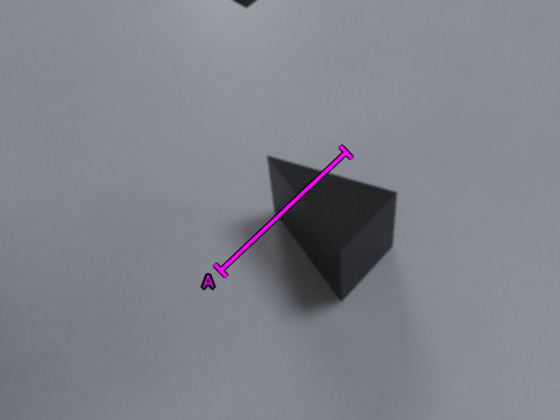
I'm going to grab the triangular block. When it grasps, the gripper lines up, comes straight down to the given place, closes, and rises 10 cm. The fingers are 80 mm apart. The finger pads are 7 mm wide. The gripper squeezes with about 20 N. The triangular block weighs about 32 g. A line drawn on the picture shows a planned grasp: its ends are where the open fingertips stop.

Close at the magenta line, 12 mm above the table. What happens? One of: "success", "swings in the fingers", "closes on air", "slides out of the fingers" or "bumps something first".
success
